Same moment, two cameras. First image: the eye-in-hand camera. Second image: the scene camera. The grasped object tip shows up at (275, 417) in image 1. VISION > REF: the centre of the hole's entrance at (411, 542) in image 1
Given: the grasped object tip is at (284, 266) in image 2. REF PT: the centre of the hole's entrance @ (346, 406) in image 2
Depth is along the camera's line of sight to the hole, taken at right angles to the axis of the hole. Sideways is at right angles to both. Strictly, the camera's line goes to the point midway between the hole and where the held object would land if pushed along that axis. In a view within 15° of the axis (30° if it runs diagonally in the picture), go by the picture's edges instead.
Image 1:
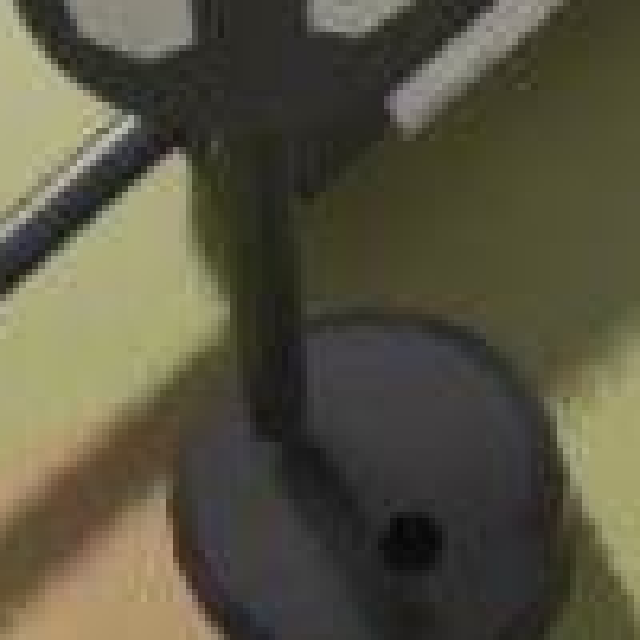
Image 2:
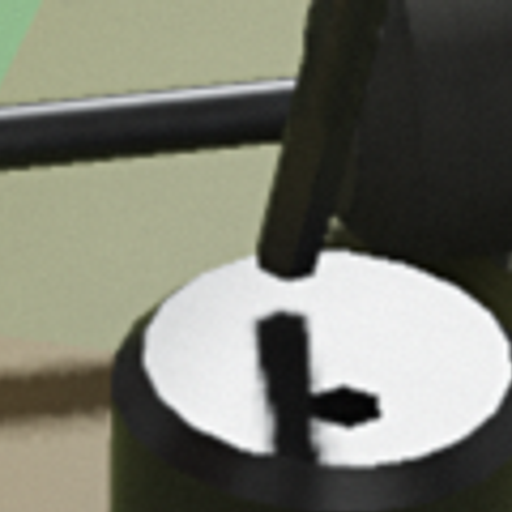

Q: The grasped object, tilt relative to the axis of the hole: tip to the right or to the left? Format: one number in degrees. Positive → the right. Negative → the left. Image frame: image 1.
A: -10
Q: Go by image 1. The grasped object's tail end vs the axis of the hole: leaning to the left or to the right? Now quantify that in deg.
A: 10 deg right
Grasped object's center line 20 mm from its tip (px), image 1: (261, 257)
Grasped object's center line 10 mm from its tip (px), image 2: (324, 110)
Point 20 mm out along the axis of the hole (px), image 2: (368, 80)
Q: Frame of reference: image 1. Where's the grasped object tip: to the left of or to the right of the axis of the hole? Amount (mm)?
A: 4 mm left
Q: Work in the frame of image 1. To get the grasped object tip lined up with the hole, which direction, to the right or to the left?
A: Right
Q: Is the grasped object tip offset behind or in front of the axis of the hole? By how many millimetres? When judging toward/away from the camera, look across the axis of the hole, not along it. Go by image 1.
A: 10 mm behind
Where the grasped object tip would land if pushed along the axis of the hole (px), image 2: (282, 298)
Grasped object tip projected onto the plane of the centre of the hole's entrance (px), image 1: (282, 429)
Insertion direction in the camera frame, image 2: [-0.02, 0.72, 0.69]
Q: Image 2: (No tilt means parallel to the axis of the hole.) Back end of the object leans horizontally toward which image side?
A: Right
